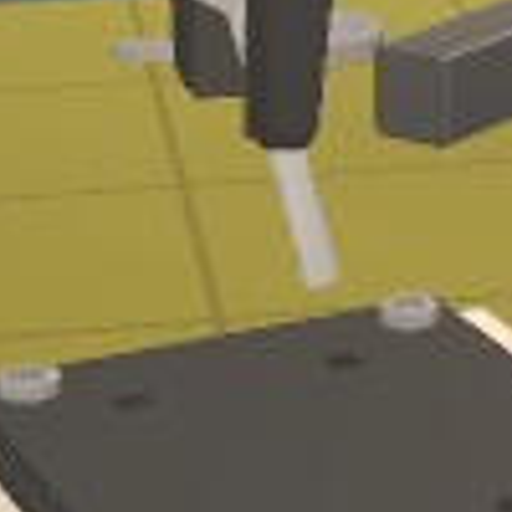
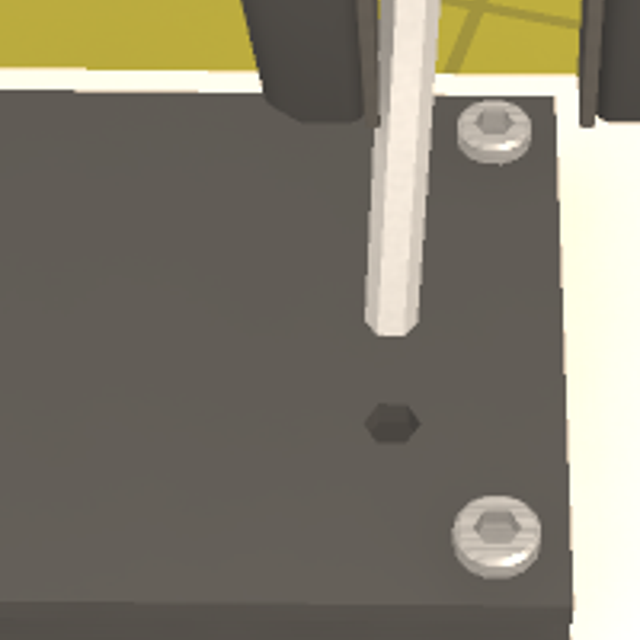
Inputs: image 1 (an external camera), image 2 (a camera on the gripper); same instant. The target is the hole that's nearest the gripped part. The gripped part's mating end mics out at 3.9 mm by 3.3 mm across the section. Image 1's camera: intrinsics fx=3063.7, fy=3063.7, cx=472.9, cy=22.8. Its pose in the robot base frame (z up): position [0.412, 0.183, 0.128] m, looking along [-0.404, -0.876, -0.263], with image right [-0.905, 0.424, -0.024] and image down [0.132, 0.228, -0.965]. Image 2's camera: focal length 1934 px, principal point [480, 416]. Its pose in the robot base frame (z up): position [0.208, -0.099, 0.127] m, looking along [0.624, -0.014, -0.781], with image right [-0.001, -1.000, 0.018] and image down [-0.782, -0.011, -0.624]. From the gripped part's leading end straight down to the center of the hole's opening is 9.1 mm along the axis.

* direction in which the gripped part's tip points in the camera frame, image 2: [-0.08, 0.77, 0.63]
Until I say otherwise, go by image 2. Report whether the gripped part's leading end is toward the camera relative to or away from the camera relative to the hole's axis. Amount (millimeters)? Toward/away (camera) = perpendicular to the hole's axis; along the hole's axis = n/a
away, 2 mm
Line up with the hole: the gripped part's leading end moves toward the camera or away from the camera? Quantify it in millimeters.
toward, 2 mm
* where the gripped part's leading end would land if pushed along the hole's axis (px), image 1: [324, 364]
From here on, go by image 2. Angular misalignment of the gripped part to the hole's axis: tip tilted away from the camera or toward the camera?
toward
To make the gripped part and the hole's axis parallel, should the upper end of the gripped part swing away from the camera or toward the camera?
toward
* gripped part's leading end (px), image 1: [321, 282]
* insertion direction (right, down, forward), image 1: [0.02, 0.96, 0.26]
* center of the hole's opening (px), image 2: [392, 423]
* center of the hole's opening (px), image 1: [344, 361]
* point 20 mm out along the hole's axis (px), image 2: [386, 242]
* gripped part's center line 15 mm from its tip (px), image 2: [401, 150]
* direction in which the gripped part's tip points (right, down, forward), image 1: [0.24, 0.93, 0.29]
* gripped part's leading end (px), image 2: [390, 324]
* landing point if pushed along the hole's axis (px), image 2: [393, 401]
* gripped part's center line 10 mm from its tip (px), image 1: [297, 194]
